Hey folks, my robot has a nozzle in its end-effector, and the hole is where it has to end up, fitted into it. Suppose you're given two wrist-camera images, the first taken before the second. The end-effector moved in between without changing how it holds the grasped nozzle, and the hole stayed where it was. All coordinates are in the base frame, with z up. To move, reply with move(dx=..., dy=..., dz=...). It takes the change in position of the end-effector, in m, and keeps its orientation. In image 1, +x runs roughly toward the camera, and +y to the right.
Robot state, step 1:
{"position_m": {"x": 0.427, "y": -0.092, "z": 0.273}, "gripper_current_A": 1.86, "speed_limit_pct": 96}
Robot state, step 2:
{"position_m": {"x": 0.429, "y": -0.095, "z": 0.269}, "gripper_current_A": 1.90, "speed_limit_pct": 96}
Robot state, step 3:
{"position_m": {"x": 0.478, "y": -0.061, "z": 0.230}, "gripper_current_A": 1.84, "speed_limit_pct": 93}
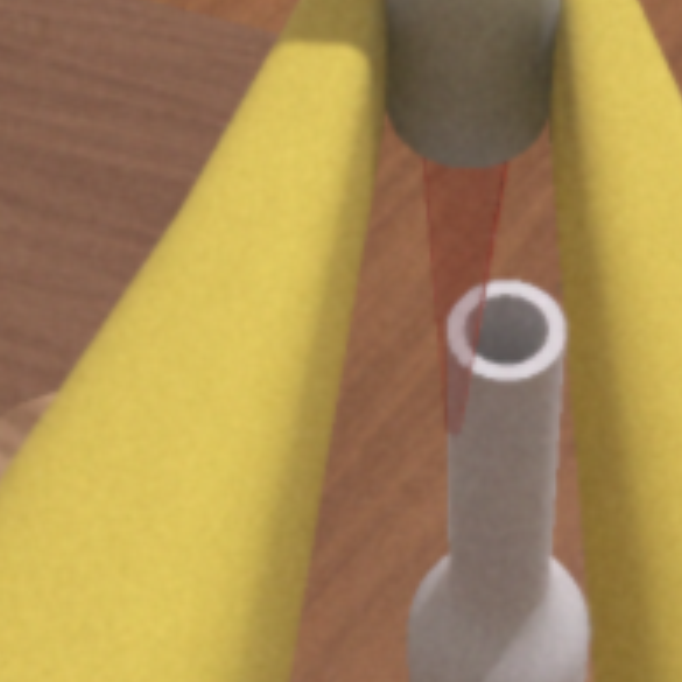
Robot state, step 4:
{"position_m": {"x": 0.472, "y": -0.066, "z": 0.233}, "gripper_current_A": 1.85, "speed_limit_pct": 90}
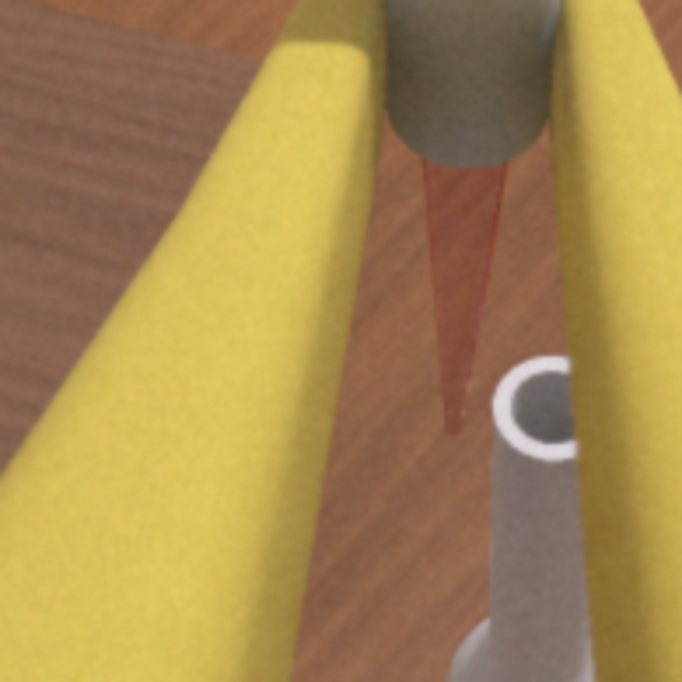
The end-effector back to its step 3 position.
move(dx=0.006, dy=0.005, dz=-0.003)

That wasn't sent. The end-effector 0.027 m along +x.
move(dx=0.027, dy=0.000, dz=0.000)
